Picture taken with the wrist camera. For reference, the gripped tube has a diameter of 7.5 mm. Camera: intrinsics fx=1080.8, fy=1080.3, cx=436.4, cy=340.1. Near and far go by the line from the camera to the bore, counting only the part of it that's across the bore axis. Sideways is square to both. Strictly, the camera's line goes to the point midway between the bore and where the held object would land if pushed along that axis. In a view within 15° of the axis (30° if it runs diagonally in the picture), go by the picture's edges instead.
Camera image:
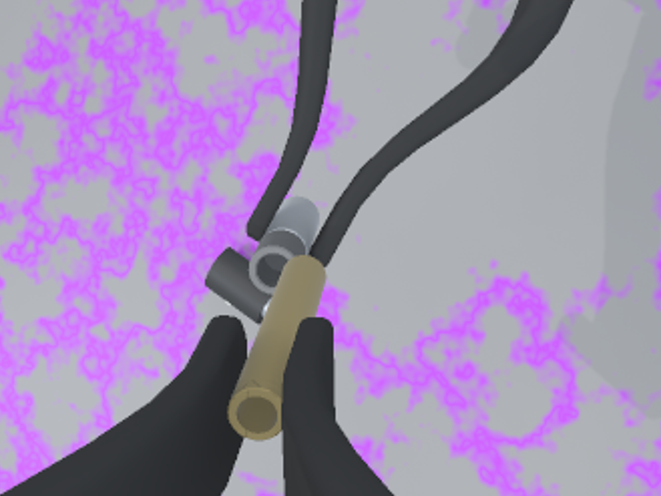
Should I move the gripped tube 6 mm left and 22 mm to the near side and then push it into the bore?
Not yet. That move goes the wrong way. Move the gripped tube 6 mm left and 22 mm to the far side. Then guide it straight in.

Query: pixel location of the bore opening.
(274, 271)

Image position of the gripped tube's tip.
(304, 276)

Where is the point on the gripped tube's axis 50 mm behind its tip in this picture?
(260, 405)

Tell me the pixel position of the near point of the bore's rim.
(280, 255)

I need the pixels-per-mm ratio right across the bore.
4.5

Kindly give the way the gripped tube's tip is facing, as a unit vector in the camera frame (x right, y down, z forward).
[0.00, -0.38, 0.92]

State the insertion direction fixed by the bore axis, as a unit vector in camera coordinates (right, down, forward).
[0.00, -0.38, 0.93]

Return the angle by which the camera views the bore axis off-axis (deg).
20°

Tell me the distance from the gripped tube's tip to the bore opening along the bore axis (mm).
55 mm

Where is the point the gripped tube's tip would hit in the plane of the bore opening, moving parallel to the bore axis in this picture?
(332, 194)
